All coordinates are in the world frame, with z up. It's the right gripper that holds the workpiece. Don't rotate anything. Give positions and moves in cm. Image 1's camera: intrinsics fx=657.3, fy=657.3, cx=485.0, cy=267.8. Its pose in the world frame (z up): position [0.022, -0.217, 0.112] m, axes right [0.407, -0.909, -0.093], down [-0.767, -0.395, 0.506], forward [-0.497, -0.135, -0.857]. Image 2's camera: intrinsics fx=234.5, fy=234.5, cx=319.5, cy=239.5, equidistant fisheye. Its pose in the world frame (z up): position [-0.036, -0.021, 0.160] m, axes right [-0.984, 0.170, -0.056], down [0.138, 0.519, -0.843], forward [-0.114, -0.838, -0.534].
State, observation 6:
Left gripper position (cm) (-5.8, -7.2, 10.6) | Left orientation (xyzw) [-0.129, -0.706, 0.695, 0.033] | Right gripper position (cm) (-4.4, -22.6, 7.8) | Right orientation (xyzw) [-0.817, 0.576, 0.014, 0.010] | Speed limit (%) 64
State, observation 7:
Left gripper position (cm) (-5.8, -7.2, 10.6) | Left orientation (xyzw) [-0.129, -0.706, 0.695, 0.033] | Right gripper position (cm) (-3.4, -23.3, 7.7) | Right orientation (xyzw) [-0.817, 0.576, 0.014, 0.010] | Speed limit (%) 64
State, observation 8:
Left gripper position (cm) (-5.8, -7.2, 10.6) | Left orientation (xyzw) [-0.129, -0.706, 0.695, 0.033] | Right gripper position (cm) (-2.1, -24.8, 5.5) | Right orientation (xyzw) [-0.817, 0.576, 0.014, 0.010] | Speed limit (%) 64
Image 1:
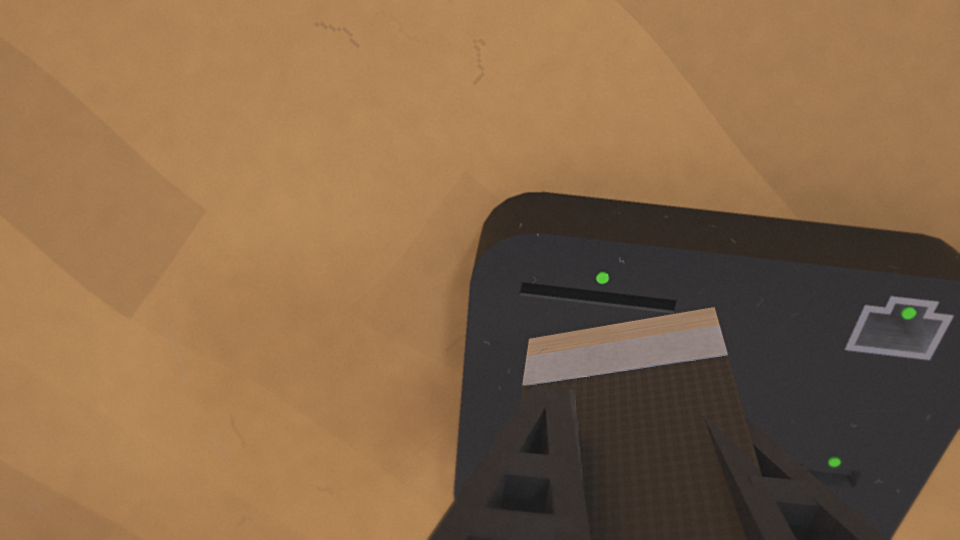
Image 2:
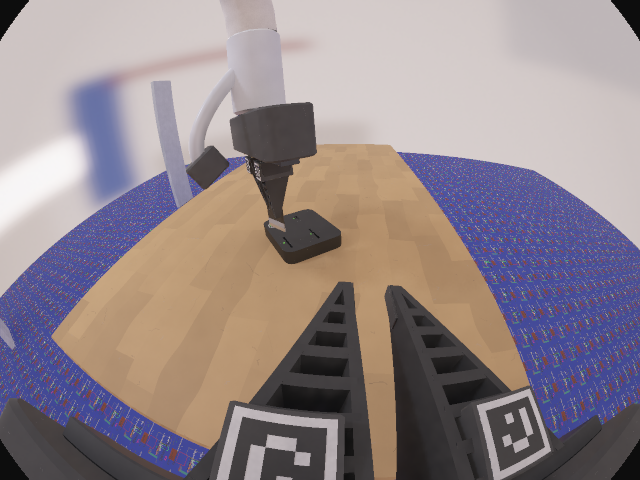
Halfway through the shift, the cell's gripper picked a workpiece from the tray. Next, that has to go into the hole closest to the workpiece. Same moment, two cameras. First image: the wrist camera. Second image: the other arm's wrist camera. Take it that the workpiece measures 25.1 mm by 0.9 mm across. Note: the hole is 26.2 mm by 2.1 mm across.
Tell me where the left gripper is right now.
(-5.8, -7.2, 10.6)
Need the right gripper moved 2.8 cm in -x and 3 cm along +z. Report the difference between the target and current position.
(-2.8, 0.0, 3.0)
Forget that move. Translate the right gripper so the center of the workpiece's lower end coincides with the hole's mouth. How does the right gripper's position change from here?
(-0.9, -0.3, -2.1)
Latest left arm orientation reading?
[-0.129, -0.706, 0.695, 0.033]
